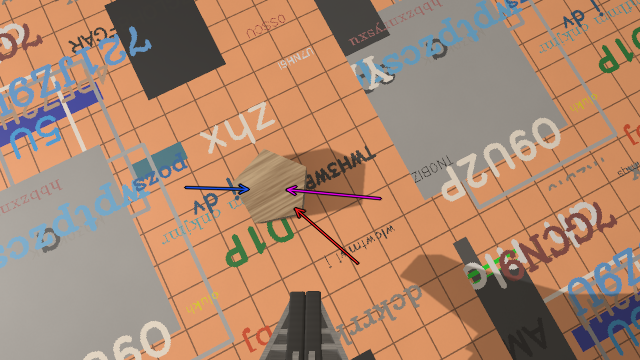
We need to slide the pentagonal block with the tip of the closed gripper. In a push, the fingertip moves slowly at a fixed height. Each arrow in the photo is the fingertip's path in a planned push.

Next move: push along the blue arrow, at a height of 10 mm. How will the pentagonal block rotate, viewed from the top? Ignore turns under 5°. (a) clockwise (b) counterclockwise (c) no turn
c
